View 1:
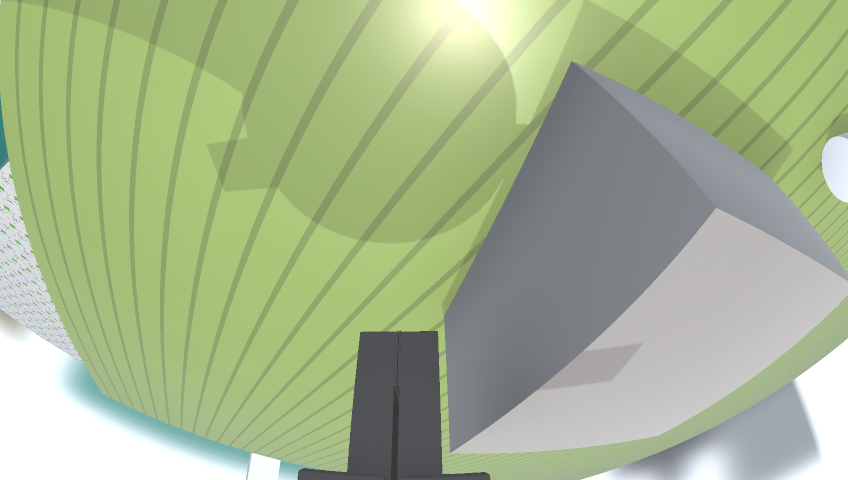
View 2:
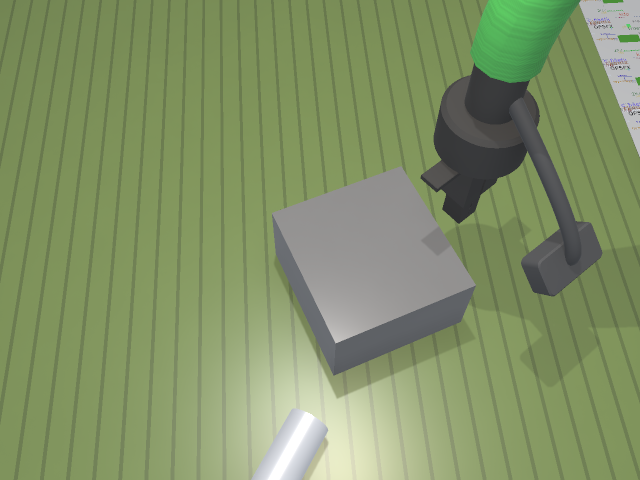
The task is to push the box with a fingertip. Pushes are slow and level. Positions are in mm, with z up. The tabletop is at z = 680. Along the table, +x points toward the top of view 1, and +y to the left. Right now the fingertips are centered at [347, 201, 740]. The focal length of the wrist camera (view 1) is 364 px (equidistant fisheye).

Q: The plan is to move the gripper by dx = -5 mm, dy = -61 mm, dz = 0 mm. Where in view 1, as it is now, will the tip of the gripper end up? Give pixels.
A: [571, 348]

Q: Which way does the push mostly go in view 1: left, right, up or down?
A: right

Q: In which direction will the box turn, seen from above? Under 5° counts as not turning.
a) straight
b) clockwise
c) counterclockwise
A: a

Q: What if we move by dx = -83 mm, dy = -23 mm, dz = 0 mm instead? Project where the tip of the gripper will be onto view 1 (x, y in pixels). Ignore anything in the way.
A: [454, 422]

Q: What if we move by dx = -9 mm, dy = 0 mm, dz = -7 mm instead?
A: [403, 345]

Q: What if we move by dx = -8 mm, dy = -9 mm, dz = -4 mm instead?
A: [429, 350]

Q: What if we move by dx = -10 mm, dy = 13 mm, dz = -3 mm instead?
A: [366, 354]

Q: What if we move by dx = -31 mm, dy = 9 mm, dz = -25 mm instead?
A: [386, 334]

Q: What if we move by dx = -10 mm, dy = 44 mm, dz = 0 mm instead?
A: [286, 357]

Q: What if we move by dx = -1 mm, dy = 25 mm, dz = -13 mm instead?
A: [334, 318]

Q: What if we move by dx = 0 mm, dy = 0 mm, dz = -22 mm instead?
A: [403, 297]
